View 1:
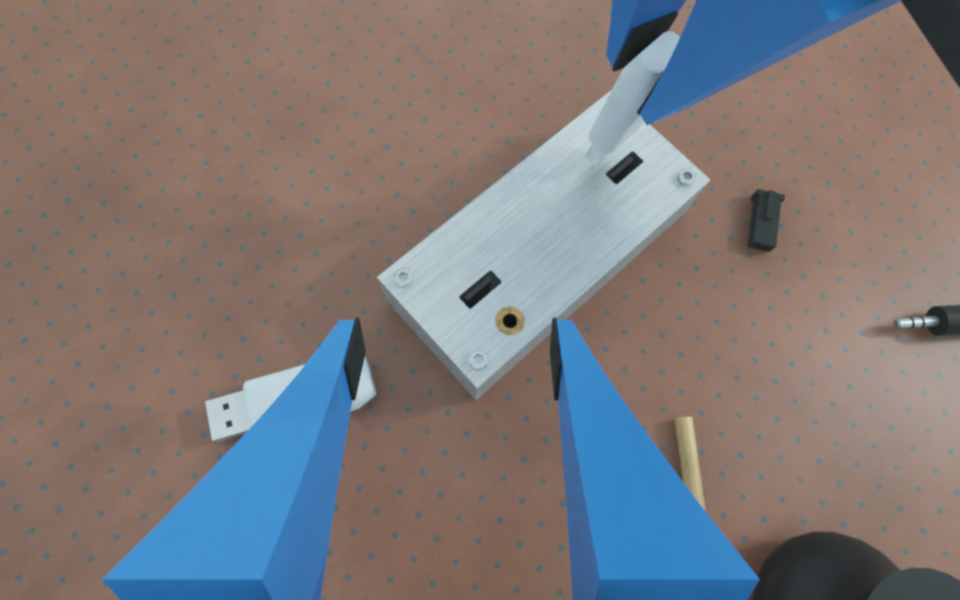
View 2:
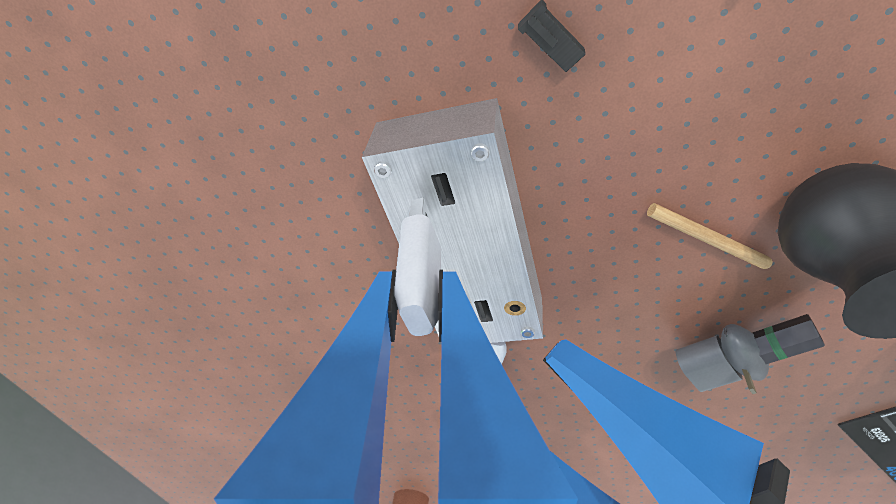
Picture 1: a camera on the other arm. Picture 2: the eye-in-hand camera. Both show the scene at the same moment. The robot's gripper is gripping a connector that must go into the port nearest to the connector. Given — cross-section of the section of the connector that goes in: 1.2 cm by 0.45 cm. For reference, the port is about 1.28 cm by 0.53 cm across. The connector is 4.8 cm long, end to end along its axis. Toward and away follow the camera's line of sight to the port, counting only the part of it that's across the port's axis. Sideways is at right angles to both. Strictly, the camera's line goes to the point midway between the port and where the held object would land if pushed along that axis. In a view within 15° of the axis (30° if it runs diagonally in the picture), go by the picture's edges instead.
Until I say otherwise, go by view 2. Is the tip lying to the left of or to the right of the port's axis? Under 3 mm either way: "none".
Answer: left
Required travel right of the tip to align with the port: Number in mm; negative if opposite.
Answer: 5.0
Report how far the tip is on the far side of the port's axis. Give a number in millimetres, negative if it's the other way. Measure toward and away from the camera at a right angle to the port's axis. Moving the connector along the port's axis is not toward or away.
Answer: 6.8
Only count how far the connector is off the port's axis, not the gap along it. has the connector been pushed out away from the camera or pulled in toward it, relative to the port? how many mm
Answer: pushed out away from the camera, 6.8 mm
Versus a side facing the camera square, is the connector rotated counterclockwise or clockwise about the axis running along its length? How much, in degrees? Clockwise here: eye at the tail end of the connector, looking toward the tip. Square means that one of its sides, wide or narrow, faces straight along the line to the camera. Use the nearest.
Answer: counterclockwise, 22°
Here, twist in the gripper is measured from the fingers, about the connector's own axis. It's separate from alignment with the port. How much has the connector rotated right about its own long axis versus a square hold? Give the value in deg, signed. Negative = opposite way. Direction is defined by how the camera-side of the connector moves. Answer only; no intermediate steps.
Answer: -17
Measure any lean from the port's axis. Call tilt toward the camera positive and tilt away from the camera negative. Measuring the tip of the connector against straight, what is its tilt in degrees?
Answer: -3°
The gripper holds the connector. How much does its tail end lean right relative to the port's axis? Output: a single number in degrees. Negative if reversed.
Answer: 6
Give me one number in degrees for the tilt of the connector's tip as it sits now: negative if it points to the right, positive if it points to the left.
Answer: +6°
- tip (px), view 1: [602, 149]
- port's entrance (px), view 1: [624, 167]
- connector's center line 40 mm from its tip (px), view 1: [650, 73]
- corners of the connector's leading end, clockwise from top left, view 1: [584, 156], [610, 132], [620, 142], [594, 166]
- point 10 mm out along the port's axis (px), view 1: [632, 150]
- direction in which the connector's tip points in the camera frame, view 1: [-0.11, 0.22, 0.97]
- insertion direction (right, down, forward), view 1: [-0.04, 0.30, 0.95]
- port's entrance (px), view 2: [443, 189]
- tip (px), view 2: [423, 212]
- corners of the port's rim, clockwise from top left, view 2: [430, 175], [445, 172], [455, 203], [441, 206]
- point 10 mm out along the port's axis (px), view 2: [439, 208]
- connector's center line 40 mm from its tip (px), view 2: [417, 298]
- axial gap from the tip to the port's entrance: 5.7 mm
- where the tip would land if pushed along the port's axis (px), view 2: [425, 202]
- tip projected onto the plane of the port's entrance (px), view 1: [598, 158]
